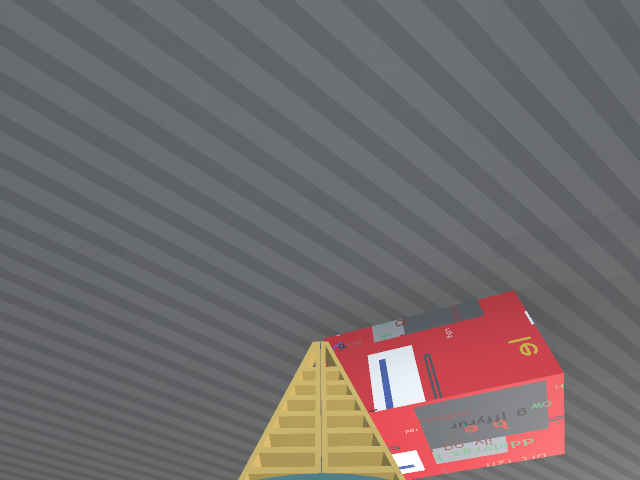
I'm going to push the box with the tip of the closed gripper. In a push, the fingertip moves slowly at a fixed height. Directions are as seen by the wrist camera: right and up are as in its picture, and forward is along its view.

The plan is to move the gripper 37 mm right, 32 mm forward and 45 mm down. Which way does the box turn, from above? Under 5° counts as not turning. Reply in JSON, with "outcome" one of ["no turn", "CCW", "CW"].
{"outcome": "CCW"}

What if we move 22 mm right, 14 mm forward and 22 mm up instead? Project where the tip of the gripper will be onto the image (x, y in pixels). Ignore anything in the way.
[374, 283]

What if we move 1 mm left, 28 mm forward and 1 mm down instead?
[317, 334]
